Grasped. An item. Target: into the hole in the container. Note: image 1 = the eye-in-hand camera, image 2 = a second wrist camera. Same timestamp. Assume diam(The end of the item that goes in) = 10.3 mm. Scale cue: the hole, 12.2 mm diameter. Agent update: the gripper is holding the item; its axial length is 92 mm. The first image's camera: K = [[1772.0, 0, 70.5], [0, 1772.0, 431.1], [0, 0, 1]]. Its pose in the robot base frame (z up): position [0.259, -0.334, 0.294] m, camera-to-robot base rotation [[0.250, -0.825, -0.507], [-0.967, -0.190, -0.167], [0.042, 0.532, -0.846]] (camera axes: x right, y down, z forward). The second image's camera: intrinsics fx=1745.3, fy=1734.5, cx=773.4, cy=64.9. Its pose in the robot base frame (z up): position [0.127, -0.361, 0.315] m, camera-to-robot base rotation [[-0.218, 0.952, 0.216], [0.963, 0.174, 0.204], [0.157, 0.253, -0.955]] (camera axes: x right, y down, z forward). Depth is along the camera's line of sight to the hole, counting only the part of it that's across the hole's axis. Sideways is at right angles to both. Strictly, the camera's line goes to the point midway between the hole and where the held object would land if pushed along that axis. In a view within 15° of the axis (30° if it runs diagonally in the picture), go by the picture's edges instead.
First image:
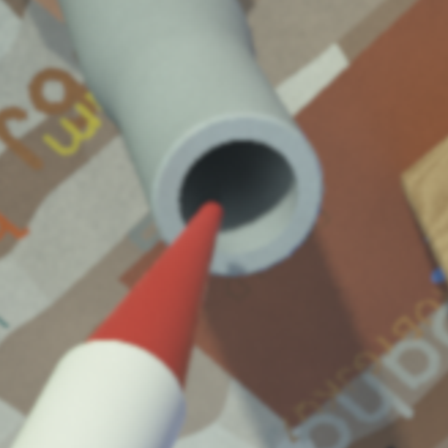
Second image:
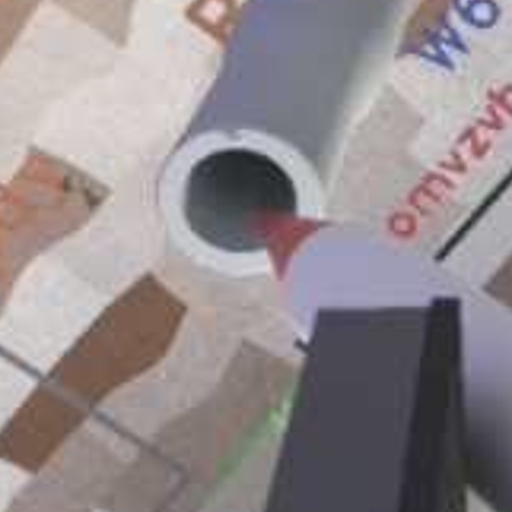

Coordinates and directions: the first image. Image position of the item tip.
[212, 212]
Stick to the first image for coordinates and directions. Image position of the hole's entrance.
[238, 197]
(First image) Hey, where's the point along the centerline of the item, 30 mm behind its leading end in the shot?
[123, 390]
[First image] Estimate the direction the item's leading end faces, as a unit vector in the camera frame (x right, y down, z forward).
[0.31, -0.59, 0.74]
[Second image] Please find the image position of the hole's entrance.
[239, 201]
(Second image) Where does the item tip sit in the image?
[264, 219]
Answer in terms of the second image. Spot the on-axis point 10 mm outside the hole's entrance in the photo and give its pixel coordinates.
[220, 239]
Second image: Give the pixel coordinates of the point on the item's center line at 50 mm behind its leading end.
[414, 336]
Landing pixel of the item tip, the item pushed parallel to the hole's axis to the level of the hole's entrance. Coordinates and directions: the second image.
[272, 202]
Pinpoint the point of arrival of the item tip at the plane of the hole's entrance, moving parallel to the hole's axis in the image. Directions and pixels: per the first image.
[204, 195]
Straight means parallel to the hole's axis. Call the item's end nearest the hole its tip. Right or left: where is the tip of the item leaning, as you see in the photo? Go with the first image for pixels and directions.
right
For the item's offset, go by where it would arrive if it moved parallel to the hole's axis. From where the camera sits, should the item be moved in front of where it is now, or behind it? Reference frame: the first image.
behind
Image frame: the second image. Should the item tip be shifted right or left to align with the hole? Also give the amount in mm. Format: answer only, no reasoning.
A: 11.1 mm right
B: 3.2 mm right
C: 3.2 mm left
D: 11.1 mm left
C
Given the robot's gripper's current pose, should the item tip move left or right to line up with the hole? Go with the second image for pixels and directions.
left
